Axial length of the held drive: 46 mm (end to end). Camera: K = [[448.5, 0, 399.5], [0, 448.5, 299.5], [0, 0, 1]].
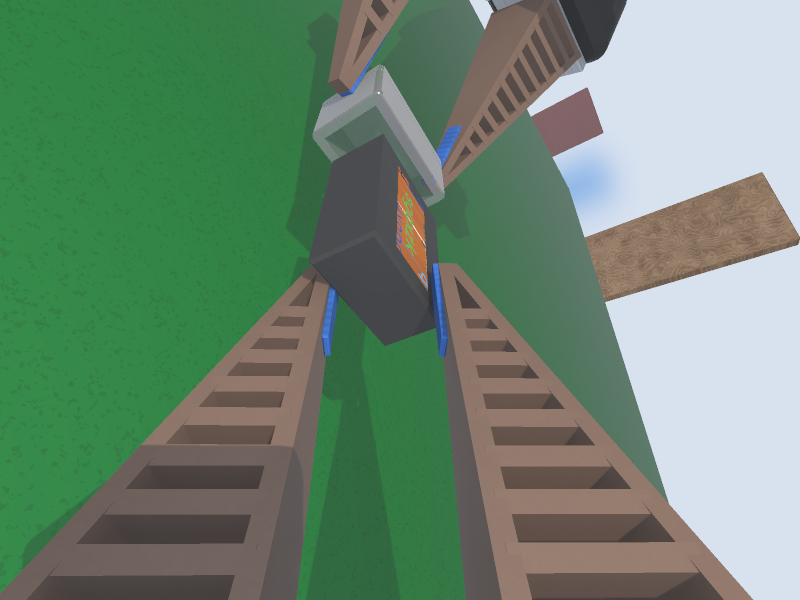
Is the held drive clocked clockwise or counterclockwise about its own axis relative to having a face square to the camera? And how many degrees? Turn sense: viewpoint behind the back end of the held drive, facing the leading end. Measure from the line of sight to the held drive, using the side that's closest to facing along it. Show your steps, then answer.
Across its leading end, its midline runs from (365, 201) to (408, 180)
Square to the camera, that would run from (361, 189) to (411, 192)
So it's rolled about 33° counterclockwise
Answer: 33 deg counterclockwise
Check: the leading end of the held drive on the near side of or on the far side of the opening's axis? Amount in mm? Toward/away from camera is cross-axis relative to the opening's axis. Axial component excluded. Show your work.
Leading end at (386, 190), opening at (381, 168)
Gap along the axis ≈ 9.0 mm
Pushed straight in, it lands at (387, 176)
Its miss has a component of 7.4 px to the far side
Scale that way ≈ 2.9 px/mm
Offset = 7.4 / 2.9 = 2.6 mm
Answer: 2.6 mm to the far side
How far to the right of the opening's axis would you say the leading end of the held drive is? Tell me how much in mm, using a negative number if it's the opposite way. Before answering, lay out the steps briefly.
Leading end at (386, 190), opening at (381, 168)
Gap along the axis ≈ 9.0 mm
Pushed straight in, it lands at (387, 176)
Its miss has a component of 6.5 px right
Scale that way ≈ 3.18 px/mm
Offset = 6.5 / 3.18 = 2.0 mm
Answer: +2.0
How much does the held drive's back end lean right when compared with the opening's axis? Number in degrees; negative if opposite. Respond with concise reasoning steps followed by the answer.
Leading end at (386, 190)
30 mm back along its center line: (383, 252)
If it were straight, that would be at (383, 252)
The difference has a component of 0.0 px left
At about 3.93 px/mm, that's 0.0 / 3.93 = 0.0 mm
Its back end leans asin(0.0 / 30) = 0° that way
Answer: 0
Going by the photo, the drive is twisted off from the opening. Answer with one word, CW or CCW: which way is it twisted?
CW
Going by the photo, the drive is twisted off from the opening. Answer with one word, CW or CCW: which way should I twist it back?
CCW
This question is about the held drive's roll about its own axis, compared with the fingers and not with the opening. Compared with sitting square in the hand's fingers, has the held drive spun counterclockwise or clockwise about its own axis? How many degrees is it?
31 deg counterclockwise
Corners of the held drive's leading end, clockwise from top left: (337, 160), (382, 136), (431, 218), (390, 237)
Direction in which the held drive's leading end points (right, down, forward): [0.01, -0.70, 0.72]
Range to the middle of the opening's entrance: 14.6 cm
